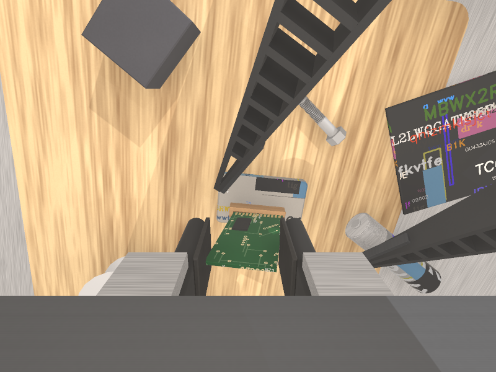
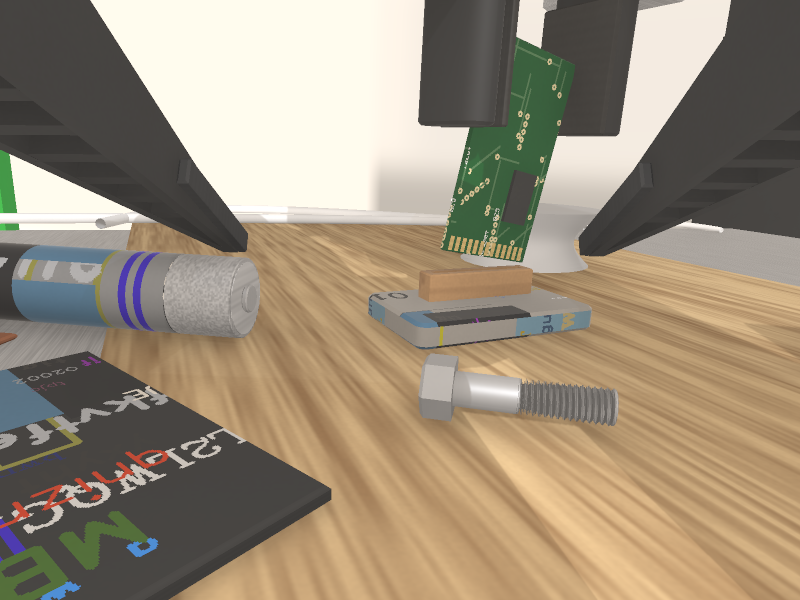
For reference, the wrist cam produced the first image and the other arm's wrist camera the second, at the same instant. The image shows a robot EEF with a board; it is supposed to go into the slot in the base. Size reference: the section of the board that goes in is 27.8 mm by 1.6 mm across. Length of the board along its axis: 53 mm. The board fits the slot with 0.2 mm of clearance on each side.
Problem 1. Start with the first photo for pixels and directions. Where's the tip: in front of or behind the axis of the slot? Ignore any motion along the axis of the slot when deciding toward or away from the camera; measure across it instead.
in front
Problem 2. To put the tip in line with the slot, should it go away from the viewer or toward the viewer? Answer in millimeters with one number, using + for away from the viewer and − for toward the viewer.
2
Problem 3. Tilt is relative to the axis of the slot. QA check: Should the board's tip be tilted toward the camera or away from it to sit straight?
The tip should be tilted 5° toward the camera.
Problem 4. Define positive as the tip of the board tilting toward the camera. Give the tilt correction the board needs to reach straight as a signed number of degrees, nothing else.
5
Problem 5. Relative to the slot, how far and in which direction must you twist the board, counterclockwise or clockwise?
Twist it 6° clockwise.
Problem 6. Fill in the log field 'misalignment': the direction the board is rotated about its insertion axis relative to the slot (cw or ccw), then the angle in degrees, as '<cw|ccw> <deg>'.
ccw 6
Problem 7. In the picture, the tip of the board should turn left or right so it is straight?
left
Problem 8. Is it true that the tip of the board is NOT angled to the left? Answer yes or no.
yes
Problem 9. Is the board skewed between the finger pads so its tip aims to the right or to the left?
right
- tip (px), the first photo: (257, 214)
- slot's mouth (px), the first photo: (257, 214)
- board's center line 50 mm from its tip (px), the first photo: (240, 263)
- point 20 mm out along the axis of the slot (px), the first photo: (258, 232)
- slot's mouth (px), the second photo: (478, 269)
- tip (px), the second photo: (483, 256)
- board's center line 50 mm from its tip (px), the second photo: (534, 58)
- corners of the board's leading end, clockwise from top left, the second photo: (440, 249), (518, 261), (522, 262), (443, 250)
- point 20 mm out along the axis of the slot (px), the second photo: (483, 194)
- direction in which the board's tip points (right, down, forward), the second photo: [-0.22, 0.95, 0.21]
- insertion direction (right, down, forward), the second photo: [-0.04, 0.97, 0.25]
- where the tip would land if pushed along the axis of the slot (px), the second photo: (482, 270)
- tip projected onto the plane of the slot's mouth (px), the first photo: (257, 211)
